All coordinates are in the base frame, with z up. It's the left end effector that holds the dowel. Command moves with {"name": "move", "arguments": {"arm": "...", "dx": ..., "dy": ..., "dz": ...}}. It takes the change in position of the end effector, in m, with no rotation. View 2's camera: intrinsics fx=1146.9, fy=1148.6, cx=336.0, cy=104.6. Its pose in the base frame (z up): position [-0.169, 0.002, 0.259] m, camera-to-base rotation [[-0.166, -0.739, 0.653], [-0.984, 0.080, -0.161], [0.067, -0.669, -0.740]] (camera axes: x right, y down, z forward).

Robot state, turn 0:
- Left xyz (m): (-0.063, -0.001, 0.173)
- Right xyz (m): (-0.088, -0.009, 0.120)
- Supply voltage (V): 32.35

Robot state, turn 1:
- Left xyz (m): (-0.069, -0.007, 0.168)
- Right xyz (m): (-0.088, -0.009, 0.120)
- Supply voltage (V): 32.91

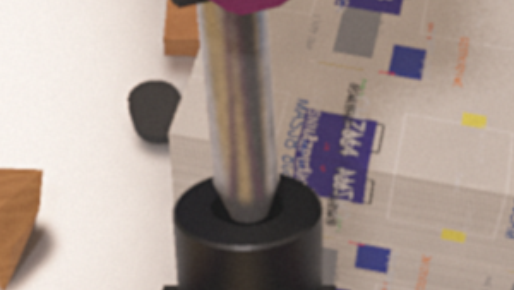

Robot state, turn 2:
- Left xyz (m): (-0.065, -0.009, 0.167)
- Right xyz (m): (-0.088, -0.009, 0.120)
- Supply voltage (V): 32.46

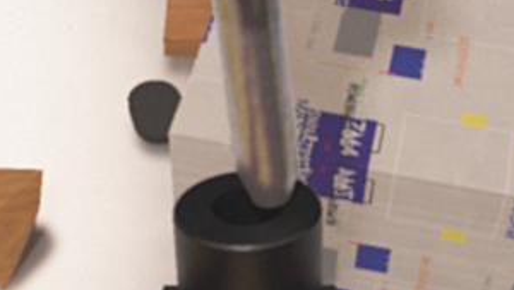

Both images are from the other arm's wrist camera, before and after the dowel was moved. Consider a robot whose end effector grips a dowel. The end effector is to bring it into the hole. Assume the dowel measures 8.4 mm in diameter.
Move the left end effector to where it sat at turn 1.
{"name": "move", "arguments": {"arm": "left", "dx": -0.004, "dy": 0.002, "dz": 0.001}}
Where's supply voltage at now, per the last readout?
32.46 V
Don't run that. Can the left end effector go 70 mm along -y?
{"name": "move", "arguments": {"arm": "left", "dx": 0.000, "dy": -0.070, "dz": 0.000}}
